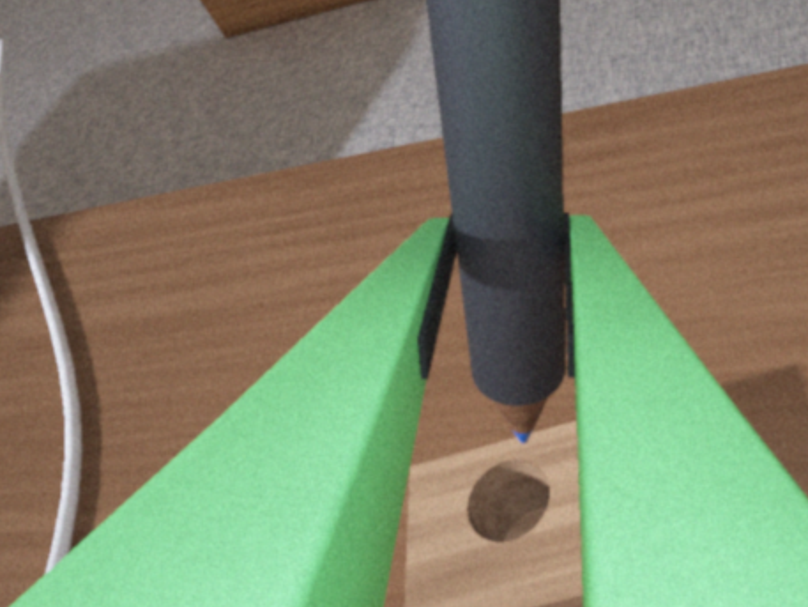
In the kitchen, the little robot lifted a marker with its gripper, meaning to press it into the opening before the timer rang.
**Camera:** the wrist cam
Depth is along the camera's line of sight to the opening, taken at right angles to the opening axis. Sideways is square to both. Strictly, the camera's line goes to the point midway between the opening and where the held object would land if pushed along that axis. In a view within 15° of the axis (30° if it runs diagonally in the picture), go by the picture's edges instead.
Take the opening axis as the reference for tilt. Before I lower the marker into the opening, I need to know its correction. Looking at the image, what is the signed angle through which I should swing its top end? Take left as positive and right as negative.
16°

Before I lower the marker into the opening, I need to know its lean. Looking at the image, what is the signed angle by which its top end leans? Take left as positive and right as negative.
-16°

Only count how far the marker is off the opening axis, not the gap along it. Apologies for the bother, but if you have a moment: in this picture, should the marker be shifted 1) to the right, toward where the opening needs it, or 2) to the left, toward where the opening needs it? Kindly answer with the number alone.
2

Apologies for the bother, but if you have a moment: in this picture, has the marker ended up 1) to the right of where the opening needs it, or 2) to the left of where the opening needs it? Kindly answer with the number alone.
1

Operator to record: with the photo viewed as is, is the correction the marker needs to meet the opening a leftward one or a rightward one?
Leftward
